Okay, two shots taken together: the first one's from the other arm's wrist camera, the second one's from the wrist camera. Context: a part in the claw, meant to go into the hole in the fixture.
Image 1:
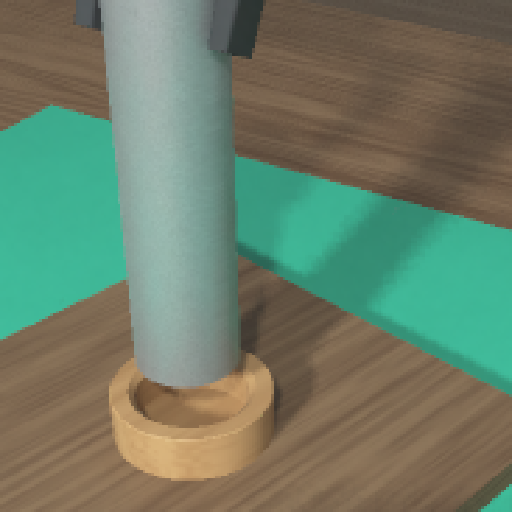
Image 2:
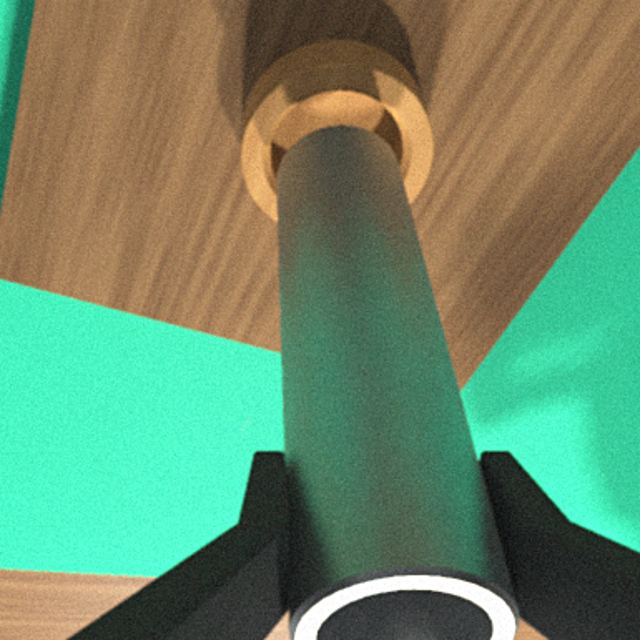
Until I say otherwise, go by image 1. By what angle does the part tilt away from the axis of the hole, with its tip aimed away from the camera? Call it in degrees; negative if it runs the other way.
0
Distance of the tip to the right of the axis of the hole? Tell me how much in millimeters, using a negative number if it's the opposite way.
-0.7
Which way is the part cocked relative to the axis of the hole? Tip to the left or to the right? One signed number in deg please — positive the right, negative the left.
0
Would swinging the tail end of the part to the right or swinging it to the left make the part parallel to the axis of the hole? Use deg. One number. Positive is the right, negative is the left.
0
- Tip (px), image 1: [187, 356]
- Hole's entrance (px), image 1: [192, 387]
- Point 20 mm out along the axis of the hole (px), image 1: [188, 334]
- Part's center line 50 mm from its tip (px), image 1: [178, 210]
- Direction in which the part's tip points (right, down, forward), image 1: [-0.04, 0.78, 0.62]
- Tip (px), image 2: [338, 182]
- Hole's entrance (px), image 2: [337, 158]
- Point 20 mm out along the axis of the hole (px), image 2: [342, 197]
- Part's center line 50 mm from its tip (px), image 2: [355, 303]
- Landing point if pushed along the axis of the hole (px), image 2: [334, 159]
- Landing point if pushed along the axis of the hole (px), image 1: [190, 387]
